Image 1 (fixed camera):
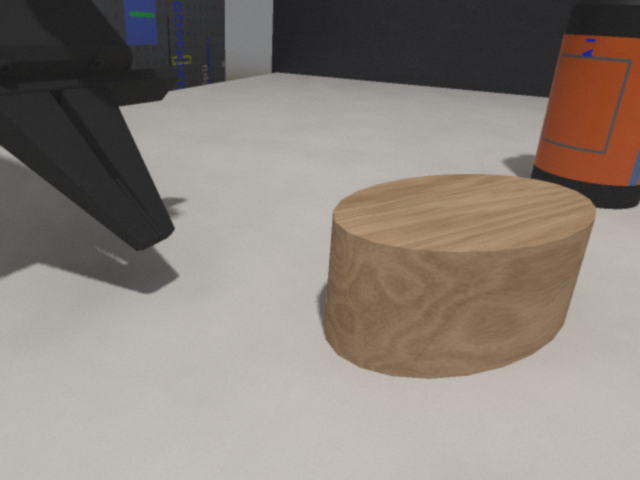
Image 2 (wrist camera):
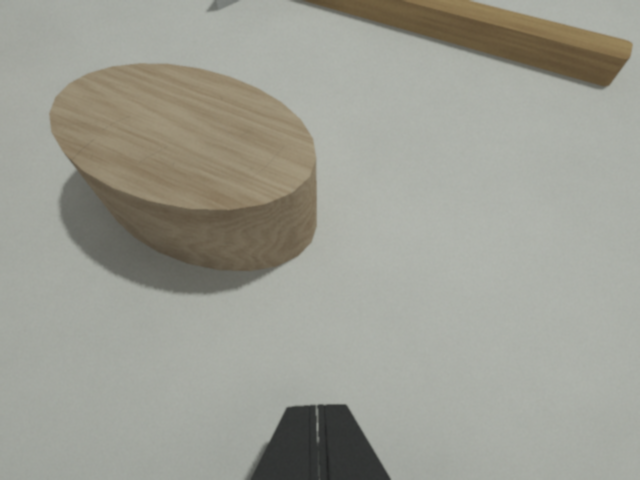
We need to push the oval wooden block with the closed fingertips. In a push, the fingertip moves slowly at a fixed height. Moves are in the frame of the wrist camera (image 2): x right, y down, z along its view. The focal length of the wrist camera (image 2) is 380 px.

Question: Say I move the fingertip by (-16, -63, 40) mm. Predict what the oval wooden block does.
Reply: It slides, and turns counterclockwise by about 10° (seen from above).
